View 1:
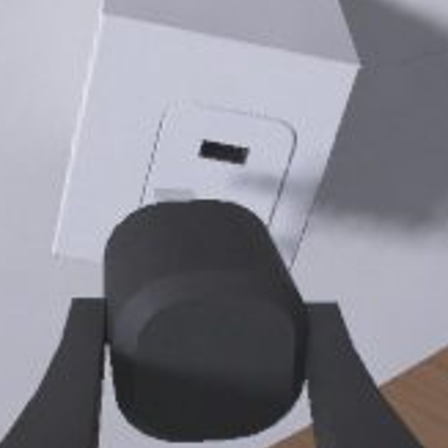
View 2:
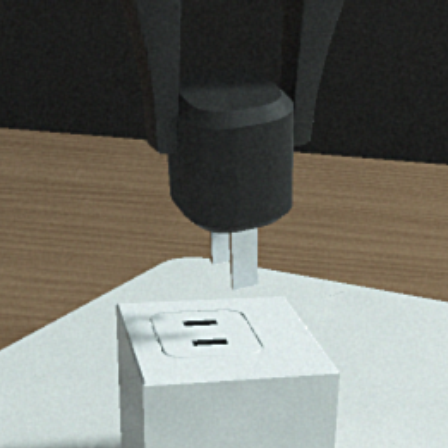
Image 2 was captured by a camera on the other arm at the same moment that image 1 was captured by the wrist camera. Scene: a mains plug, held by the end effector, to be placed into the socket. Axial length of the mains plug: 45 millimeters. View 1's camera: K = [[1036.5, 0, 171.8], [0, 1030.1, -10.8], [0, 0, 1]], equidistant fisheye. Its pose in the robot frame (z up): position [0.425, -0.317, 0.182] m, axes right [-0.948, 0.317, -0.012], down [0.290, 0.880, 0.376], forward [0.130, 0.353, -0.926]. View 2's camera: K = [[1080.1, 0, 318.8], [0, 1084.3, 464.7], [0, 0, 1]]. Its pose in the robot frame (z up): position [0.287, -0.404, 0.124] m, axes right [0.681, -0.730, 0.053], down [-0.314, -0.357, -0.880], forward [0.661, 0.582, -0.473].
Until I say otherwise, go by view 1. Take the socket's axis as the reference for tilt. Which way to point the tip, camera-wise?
Toward the camera.
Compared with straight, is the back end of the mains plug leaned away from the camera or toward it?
Toward the camera
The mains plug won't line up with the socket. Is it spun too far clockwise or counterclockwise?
It's spun 11° too far counterclockwise.
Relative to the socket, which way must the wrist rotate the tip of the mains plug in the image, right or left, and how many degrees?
Right, 8 degrees
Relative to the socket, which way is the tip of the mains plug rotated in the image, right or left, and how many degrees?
Left, 8 degrees
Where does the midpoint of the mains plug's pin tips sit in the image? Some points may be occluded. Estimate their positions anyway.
(172, 226)
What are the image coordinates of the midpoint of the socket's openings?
(215, 182)
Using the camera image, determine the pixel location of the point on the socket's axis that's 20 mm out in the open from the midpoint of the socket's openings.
(218, 248)
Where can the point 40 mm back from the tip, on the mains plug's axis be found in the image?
(209, 350)
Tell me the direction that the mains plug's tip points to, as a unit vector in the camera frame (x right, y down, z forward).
[-0.12, -0.20, 0.97]
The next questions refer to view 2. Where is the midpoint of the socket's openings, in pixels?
(204, 332)
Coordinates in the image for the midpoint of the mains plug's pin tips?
(233, 274)
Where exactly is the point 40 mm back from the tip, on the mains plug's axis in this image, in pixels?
(228, 112)
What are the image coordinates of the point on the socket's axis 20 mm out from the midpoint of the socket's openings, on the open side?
(205, 251)
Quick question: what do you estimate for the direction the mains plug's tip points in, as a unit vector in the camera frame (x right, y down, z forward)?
[-0.02, 0.75, 0.66]
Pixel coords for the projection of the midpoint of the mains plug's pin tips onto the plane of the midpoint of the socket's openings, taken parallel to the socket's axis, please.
(233, 328)
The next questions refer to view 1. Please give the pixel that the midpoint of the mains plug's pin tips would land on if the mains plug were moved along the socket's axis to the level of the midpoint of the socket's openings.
(173, 182)
